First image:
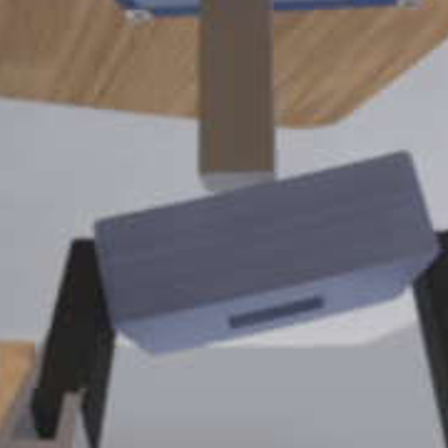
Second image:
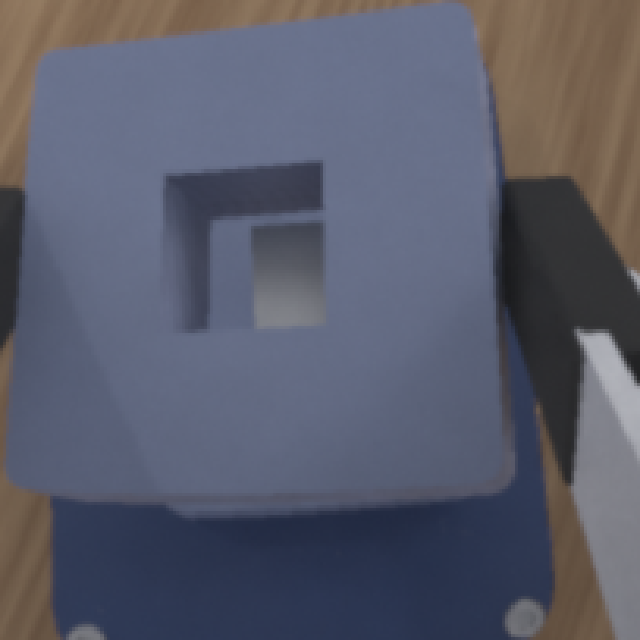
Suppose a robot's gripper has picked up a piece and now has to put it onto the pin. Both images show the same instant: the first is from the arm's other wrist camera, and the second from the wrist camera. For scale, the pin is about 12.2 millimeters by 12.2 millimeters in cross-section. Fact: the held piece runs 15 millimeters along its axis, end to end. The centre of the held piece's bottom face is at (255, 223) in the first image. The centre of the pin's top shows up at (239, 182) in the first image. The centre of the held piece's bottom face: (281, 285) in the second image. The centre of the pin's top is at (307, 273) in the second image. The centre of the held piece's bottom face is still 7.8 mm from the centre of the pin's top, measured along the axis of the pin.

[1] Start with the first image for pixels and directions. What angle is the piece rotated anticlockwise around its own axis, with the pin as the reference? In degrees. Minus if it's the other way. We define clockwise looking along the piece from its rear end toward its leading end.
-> -3
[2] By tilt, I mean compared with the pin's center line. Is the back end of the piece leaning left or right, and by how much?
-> Right, 12°
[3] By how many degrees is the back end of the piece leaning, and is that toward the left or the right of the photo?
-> 12°, toward the right.
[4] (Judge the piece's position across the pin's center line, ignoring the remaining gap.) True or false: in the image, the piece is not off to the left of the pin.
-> True
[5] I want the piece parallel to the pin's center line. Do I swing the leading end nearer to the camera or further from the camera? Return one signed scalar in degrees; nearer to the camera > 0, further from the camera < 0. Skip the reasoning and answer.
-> 1
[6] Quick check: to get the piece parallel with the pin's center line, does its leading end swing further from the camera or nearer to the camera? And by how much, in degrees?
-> nearer, 1°
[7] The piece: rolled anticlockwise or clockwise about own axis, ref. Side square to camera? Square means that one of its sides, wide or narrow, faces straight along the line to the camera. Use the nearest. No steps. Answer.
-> clockwise
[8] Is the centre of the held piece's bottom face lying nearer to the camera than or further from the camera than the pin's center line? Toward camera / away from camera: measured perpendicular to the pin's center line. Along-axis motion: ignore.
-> nearer
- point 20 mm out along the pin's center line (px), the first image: (241, 302)
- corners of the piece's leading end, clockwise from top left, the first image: (89, 220), (412, 147), (377, 223), (136, 278)
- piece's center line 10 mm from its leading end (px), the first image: (270, 283)
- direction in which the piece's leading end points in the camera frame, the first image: [-0.23, -0.86, 0.44]
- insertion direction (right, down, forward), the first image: [-0.03, -0.89, 0.45]
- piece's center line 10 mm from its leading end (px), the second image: (255, 260)
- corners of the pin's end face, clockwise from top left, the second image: (250, 225), (358, 218), (367, 322), (255, 330)
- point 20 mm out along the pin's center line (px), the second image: (302, 218)
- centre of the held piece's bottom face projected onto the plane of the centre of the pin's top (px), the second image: (285, 302)
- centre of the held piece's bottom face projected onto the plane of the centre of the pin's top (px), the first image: (254, 177)
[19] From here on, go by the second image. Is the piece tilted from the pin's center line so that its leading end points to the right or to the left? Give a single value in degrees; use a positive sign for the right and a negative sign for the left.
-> 12
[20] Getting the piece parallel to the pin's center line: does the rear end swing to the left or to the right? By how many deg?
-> right, 12°
